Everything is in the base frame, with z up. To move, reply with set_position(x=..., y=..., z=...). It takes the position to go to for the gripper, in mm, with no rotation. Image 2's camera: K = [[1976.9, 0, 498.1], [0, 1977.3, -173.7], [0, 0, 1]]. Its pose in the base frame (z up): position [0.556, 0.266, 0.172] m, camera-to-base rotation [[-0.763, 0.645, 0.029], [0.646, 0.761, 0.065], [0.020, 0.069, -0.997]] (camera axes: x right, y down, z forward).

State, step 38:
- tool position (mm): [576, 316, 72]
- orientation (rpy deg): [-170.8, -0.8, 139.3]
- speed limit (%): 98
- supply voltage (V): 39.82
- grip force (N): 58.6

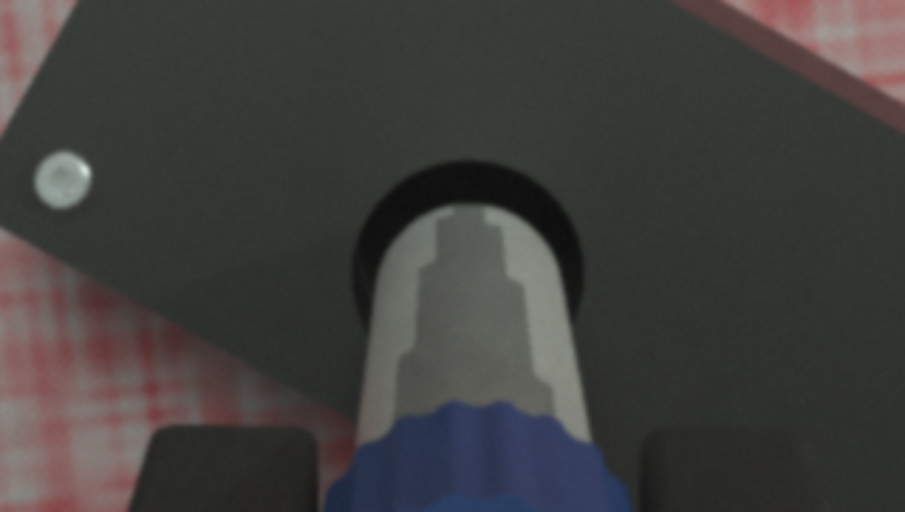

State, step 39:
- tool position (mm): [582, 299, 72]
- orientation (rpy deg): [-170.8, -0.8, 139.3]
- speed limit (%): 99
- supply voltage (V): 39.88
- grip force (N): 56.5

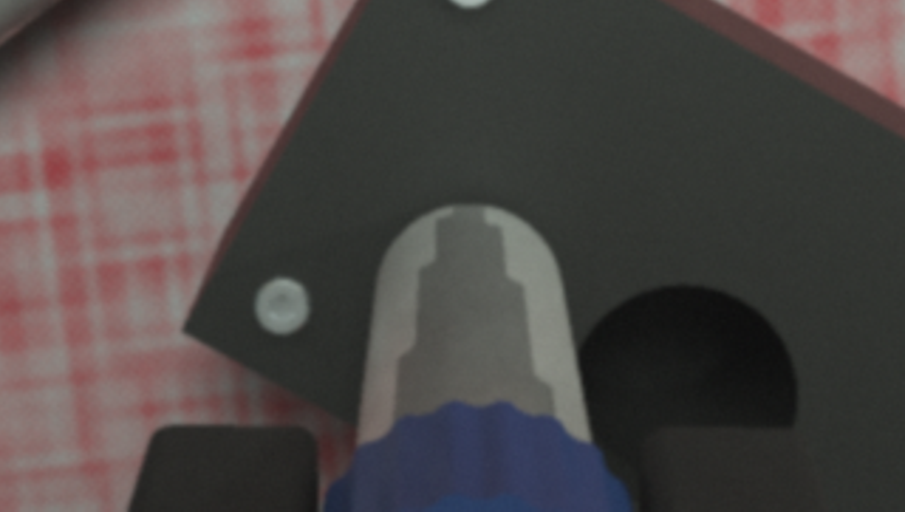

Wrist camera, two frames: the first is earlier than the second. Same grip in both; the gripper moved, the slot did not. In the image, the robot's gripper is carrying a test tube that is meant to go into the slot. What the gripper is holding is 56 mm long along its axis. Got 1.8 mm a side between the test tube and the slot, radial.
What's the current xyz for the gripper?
[582, 299, 72]
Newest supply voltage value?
39.88 V
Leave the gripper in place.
set_position(x=582, y=299, z=72)
